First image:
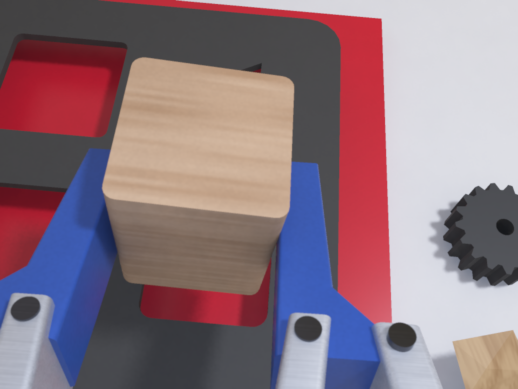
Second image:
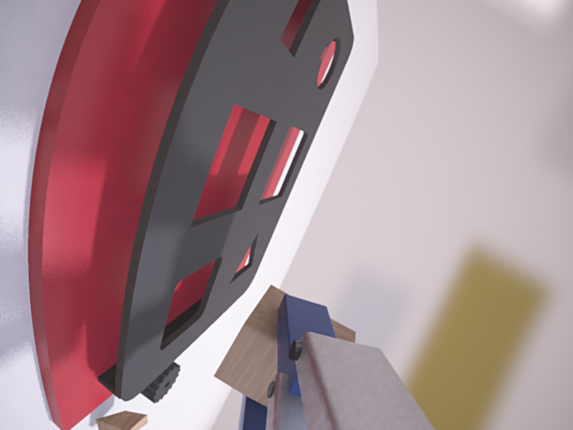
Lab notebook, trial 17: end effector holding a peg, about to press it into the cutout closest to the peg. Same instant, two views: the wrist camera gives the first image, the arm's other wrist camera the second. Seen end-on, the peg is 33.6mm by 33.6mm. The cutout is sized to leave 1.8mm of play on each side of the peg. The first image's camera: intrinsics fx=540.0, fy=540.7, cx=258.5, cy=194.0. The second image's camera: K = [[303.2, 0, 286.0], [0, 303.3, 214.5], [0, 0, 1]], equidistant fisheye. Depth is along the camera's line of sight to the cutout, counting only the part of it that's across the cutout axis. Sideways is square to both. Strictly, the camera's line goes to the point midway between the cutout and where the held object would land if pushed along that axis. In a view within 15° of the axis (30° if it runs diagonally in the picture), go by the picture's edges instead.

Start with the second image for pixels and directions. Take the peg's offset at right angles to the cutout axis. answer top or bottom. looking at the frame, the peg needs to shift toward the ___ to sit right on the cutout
bottom

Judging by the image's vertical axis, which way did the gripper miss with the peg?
Up

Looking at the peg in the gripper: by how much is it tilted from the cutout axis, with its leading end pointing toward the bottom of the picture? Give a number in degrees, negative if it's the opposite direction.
-2

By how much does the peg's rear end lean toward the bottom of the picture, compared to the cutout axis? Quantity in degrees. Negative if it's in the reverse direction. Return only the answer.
2

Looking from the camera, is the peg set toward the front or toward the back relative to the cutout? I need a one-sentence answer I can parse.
It is set toward the front.

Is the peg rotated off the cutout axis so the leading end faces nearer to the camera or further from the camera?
nearer

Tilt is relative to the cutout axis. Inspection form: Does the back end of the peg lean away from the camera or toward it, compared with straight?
The back end leans 5° away from the camera.
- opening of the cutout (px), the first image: [209, 260]
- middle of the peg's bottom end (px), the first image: [199, 227]
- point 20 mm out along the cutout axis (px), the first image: [206, 234]
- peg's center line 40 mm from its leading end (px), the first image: [205, 137]
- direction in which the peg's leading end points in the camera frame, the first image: [-0.13, 0.49, 0.86]
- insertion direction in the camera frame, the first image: [-0.04, 0.45, 0.89]
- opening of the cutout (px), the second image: [191, 302]
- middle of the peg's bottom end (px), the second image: [242, 329]
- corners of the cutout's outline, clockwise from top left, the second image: [176, 283], [224, 254], [202, 315], [158, 353]
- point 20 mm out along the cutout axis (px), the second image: [231, 327]
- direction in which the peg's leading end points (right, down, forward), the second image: [-0.86, -0.50, 0.11]
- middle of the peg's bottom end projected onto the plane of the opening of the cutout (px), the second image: [192, 299]
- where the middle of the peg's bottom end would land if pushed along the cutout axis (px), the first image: [203, 260]
